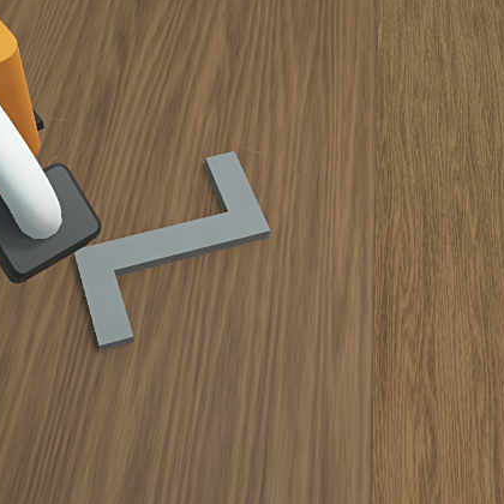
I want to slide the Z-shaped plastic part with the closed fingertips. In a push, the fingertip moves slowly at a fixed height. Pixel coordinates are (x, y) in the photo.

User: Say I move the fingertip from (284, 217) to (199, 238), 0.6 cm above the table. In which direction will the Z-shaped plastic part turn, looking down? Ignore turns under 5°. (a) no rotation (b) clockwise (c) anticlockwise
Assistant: a
